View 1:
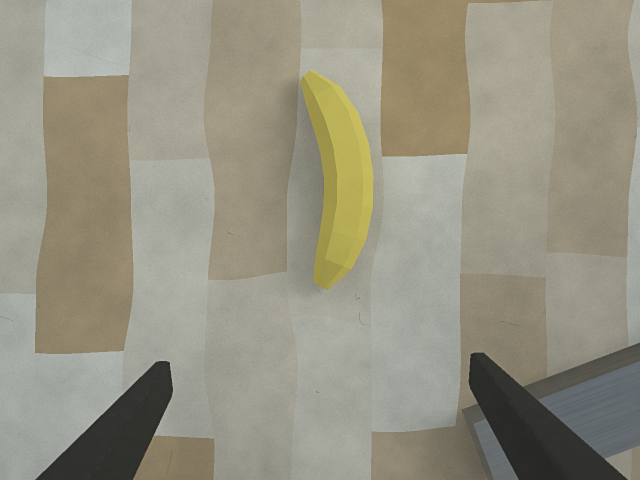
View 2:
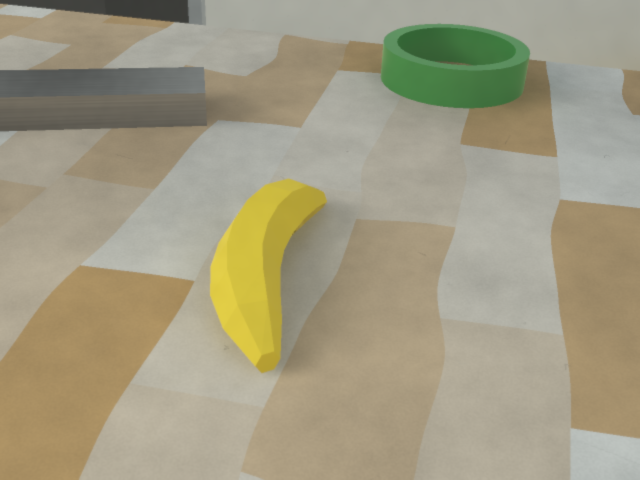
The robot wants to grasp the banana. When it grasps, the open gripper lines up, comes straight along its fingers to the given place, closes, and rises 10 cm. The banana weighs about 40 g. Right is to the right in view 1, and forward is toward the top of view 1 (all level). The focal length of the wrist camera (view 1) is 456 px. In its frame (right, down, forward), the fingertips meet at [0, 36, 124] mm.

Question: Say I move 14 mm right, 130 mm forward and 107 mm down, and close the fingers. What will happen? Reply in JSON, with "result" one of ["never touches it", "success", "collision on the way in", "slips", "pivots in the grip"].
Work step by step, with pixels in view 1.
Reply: Open fingertips: [265, 52] and [426, 48]
Their height above the table: 28 mm
Way in: clear.
Between the pads: nothing. They close 22 mm to the side of it.
Answer: {"result": "never touches it"}

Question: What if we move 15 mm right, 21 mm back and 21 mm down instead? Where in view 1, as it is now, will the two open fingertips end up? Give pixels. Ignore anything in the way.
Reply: [239, 420] and [494, 413]

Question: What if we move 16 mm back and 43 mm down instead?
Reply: [209, 383] and [430, 377]

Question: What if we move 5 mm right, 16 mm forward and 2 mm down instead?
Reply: [191, 315] and [484, 307]

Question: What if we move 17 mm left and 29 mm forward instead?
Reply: [106, 268] and [406, 260]

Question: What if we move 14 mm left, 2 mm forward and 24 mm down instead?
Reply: [150, 346] and [400, 339]

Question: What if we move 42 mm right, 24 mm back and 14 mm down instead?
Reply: [325, 439] and [591, 431]

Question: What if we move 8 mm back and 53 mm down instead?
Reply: [215, 354] and [423, 348]
